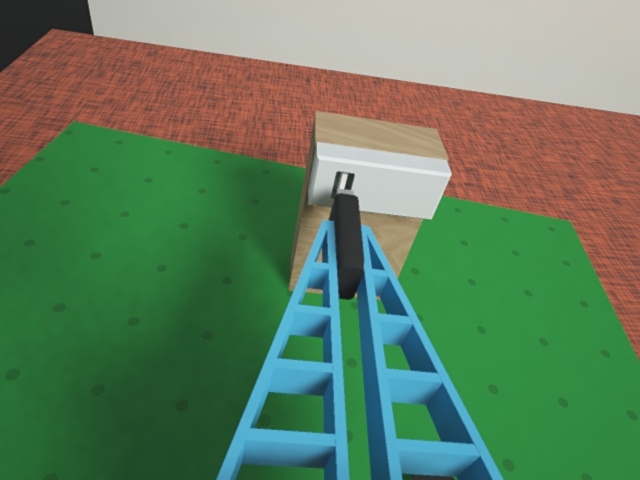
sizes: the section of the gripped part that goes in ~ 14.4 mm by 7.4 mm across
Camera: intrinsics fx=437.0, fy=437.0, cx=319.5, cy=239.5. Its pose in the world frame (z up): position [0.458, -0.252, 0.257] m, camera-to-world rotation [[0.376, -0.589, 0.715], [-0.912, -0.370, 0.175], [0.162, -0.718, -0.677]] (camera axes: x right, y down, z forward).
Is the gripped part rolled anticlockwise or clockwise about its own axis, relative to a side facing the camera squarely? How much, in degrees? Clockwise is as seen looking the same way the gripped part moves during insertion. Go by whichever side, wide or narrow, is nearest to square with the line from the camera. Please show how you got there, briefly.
Across its tip, its midline runs from x=333, y=200 to x=350, y=202
Square to the camera, that would run from x=333, y=202 to x=350, y=201
So it's rolled about 15° clockwise
Answer: Clockwise, 15°
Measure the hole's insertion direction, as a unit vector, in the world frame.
[0.92, 0.39, 0.00]
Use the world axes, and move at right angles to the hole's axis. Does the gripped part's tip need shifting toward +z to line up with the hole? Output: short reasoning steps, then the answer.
Move to the right ≈ 0.8 mm, along [0.38, -0.89, 0.25]
Move further from the camera ≈ -2.4 mm, along [0.10, -0.23, -0.97]
z: 0.8 × 0.25 + -2.4 × -0.97 = 2.5 mm
Answer: Yes
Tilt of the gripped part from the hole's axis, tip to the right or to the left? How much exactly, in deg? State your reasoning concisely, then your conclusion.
Tip at x=342, y=201
30 mm back along its center line: x=344, y=250
If it were straight, that would be at x=345, y=248
The difference has a component of 0.8 px to the left
At about 2.52 px/mm, that's 0.8 / 2.52 = 0.3 mm
Its back end leans asin(0.3 / 30) = 1° that way, so its tip points to the right
Answer: Right, 1°
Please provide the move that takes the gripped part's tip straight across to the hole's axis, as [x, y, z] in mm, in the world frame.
[0.0, -0.1, 2.5]
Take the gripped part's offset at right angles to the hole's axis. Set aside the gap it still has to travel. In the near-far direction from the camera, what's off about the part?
It's too far from the camera.
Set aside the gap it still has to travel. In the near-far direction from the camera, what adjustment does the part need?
Move it nearer the camera.
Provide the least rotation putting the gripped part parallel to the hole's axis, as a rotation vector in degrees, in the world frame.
[-1, 2, 0]
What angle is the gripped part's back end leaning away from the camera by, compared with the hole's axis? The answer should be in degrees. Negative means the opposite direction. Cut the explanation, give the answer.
+2
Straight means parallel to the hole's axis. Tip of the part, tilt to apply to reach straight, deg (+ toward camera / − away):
-2°
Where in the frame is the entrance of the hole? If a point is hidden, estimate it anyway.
x=342, y=186
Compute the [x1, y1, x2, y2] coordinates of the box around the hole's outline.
[331, 171, 354, 200]
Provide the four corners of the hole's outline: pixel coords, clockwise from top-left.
x=337, y=171, x=354, y=173, x=347, y=200, x=331, y=197
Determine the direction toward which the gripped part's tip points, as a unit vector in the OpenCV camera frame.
[0.00, -0.71, 0.70]
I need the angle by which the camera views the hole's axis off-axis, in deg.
36°
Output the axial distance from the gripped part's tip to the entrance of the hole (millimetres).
8.1 mm
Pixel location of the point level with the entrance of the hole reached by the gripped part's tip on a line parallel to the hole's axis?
x=341, y=190
